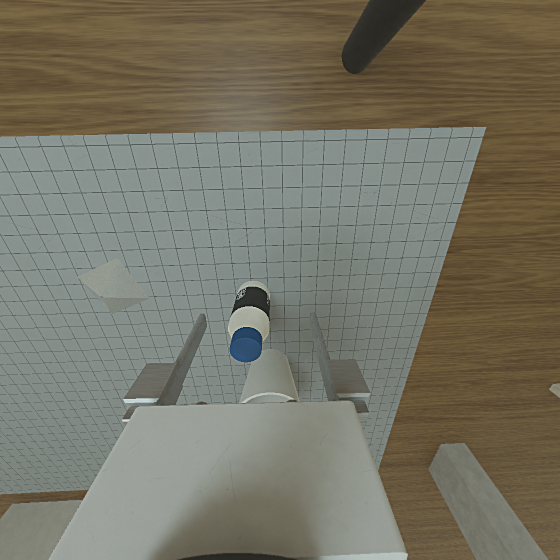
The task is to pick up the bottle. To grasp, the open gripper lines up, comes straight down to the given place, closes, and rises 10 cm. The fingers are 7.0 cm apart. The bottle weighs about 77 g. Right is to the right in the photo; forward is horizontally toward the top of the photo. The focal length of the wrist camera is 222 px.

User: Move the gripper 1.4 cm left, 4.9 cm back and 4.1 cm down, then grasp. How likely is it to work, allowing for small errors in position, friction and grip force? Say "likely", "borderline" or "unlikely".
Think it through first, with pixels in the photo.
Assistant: Open fingertips: (210, 337) and (284, 336)
Their height above the table: 7.9 cm
Way in: clear.
The fingers overlap it by 1.9 cm from their tips.
Width at the pads: 2.8 cm
Once gripped, the pads press on it about 15° from head-on.
Weight: about 77 g
Center of mass: (250, 314), 0.1 cm horizontally from the middle of where it's gripped
The pads can hold that.
Answer: likely

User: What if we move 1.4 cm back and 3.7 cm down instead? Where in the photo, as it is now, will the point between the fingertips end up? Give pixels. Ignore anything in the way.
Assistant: (261, 306)

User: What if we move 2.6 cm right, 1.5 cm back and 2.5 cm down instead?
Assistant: (292, 315)

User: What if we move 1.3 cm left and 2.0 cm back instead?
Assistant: (241, 341)

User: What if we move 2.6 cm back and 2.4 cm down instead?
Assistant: (261, 328)

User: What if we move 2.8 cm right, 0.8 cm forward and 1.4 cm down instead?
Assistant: (296, 297)

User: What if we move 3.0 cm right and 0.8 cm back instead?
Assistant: (301, 328)

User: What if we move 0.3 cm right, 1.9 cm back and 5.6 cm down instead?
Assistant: (265, 301)

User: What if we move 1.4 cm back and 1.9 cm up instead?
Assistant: (257, 355)
